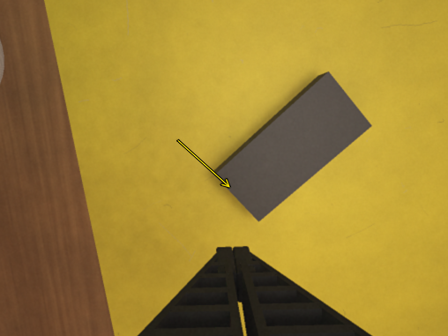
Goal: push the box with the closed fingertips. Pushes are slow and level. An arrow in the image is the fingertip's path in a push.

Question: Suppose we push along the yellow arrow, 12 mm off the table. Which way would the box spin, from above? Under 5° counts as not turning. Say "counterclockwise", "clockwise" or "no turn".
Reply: counterclockwise
